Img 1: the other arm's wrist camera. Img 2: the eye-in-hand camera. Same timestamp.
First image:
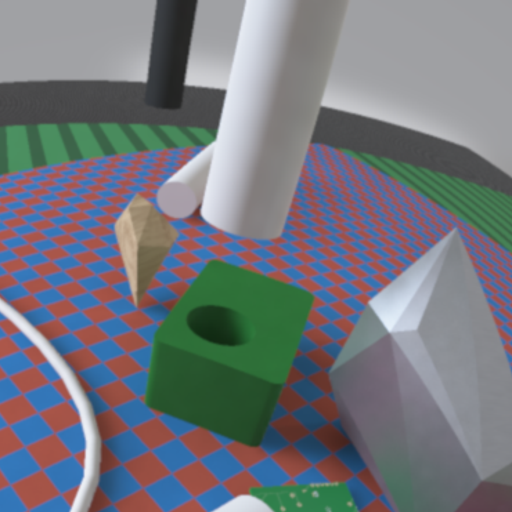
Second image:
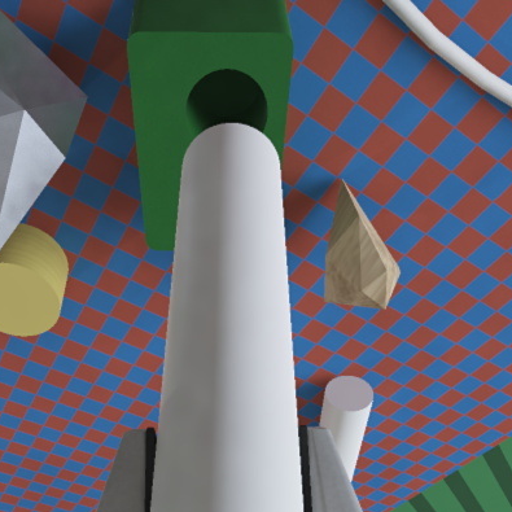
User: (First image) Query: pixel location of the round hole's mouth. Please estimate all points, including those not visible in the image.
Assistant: (221, 324)
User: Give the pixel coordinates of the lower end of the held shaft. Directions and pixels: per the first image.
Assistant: (241, 220)
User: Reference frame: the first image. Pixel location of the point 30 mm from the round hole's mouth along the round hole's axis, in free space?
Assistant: (240, 243)
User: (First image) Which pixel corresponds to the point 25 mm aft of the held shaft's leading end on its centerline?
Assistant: (263, 137)
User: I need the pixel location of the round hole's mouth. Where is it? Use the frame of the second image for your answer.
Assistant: (226, 114)
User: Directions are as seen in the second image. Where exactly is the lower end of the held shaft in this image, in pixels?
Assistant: (230, 173)
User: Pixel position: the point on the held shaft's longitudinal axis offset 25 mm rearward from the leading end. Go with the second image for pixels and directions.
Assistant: (230, 241)
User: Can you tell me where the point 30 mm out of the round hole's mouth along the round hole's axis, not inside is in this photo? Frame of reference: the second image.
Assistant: (228, 173)
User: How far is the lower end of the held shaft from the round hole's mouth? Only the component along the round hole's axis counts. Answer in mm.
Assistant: 39.9 mm
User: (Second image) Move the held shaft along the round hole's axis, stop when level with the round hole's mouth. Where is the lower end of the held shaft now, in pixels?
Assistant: (227, 91)
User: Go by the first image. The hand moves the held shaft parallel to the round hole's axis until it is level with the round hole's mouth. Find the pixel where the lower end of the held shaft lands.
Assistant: (215, 333)
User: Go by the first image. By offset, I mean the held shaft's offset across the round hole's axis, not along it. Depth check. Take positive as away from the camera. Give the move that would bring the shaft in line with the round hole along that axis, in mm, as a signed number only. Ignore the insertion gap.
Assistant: +5.7
